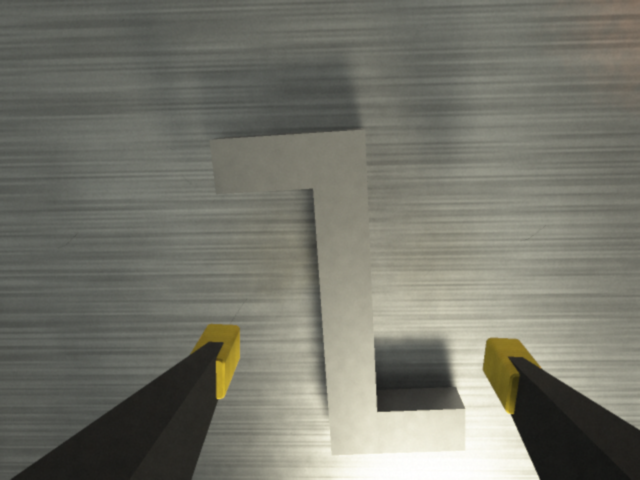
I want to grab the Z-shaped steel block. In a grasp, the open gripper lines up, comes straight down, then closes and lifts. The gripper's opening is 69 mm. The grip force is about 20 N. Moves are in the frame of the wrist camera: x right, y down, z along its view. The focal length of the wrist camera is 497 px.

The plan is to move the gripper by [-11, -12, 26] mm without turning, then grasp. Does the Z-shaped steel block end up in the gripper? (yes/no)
yes

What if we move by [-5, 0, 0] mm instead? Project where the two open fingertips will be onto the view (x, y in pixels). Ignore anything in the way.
[223, 342] and [466, 354]

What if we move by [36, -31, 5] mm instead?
[365, 234] and [601, 244]
